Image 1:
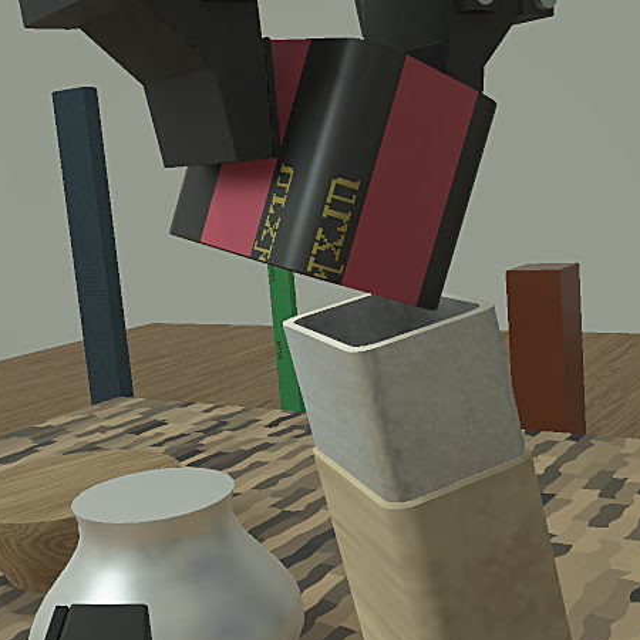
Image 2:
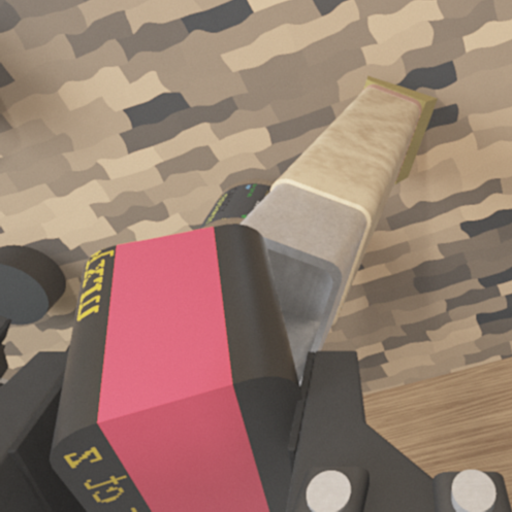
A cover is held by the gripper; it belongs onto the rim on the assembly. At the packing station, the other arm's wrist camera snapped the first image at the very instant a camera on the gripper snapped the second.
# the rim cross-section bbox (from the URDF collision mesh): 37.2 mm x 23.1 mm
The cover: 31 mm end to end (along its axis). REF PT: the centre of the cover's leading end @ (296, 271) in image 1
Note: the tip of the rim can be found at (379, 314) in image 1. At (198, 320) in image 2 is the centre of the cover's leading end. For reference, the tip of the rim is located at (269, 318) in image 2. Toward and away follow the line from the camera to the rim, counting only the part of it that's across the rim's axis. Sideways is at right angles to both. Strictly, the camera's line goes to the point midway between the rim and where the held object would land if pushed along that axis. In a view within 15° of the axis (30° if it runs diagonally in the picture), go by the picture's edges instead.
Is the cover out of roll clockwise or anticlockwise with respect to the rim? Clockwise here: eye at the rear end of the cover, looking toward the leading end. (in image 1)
Anticlockwise

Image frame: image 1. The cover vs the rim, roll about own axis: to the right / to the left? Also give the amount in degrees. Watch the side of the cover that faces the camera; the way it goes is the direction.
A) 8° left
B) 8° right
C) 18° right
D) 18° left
C

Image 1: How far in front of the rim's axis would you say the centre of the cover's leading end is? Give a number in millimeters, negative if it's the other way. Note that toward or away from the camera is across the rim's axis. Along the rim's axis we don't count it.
0

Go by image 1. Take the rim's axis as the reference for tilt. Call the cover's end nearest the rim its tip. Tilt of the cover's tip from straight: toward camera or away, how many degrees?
Toward, 9°

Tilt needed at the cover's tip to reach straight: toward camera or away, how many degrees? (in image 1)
Away, 9°

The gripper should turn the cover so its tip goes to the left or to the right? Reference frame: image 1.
So the tip goes to the right.

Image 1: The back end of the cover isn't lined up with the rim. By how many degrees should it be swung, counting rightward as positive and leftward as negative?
-30°

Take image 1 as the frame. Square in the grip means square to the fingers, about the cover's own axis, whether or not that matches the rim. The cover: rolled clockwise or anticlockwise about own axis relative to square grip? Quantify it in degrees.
1° clockwise
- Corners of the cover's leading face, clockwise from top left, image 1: (155, 230), (291, 268), (452, 316), (304, 275)
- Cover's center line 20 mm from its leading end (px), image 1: (332, 144)
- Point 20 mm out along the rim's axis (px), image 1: (348, 188)
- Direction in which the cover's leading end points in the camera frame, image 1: [-0.28, 0.96, 0.05]
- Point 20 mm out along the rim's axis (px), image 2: (223, 393)
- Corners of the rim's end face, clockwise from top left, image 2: (230, 224), (346, 267), (301, 397), (203, 361)
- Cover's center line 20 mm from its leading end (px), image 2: (205, 416)
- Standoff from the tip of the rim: 10 mm
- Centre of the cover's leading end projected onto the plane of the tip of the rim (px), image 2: (223, 289)
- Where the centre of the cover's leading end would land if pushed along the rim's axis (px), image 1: (312, 331)
